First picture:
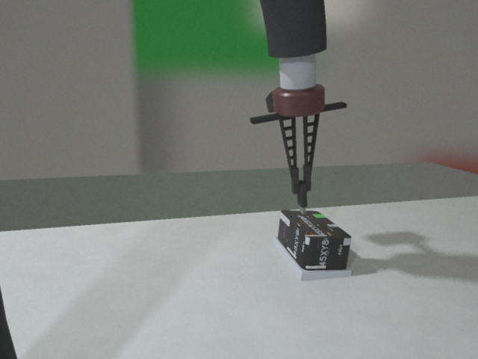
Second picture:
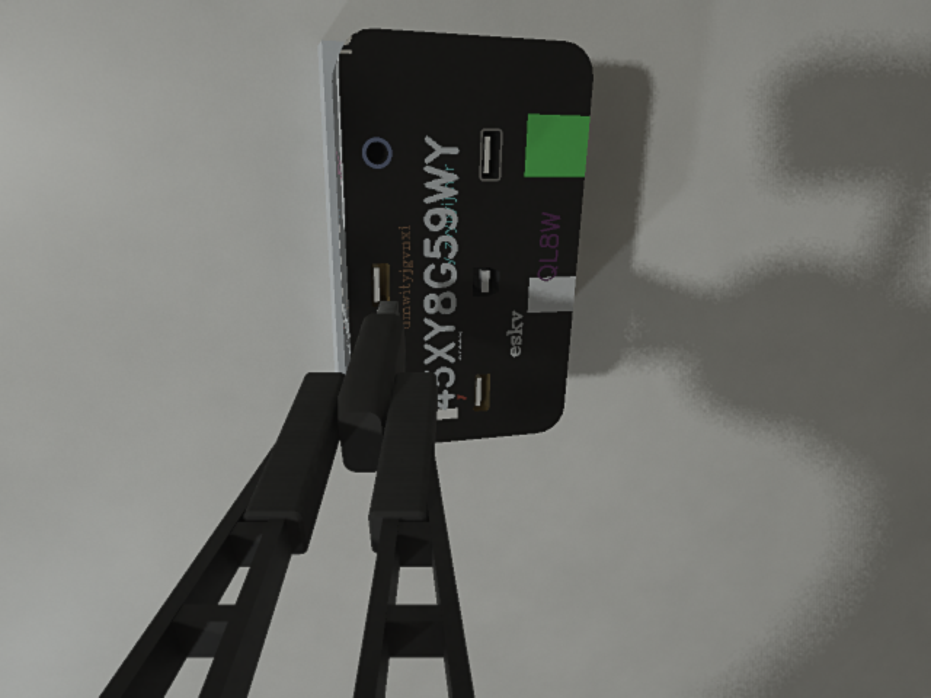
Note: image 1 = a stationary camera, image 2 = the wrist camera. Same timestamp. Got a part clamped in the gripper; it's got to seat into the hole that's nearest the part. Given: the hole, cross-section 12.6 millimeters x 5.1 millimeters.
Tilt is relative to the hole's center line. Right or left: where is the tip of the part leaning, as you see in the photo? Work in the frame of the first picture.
right
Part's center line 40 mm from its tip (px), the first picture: (301, 187)
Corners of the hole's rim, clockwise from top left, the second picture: (370, 263), (388, 263), (389, 306), (371, 307)
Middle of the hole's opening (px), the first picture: (299, 224)

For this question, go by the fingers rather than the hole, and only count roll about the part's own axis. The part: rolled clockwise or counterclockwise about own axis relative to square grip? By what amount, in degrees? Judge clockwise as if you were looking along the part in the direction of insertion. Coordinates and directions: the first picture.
0°
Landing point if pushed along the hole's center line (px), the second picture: (382, 300)

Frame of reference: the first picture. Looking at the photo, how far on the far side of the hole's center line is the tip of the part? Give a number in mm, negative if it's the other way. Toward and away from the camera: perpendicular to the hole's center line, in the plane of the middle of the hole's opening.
-3.9

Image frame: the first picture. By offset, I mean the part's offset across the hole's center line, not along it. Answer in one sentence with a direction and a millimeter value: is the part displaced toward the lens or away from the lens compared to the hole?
It is displaced 3.9 mm toward the lens.
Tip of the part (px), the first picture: (302, 212)
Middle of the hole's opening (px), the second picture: (380, 285)
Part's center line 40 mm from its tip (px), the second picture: (368, 414)
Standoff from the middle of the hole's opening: 20.5 mm
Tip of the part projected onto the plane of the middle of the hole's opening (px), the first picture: (300, 225)

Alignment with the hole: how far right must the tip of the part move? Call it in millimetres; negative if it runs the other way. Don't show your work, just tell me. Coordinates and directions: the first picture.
-2.2

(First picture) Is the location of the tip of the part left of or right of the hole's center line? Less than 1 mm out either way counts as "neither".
Right
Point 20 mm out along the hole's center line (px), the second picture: (388, 304)

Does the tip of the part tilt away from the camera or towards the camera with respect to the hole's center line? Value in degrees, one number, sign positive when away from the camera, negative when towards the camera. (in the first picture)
15

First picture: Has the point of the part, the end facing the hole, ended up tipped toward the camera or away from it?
Away from it
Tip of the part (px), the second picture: (390, 321)

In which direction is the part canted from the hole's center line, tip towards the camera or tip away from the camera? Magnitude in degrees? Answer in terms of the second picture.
Towards, 5°

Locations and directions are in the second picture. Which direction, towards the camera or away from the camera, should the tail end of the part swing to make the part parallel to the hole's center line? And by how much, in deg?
Towards, 5°
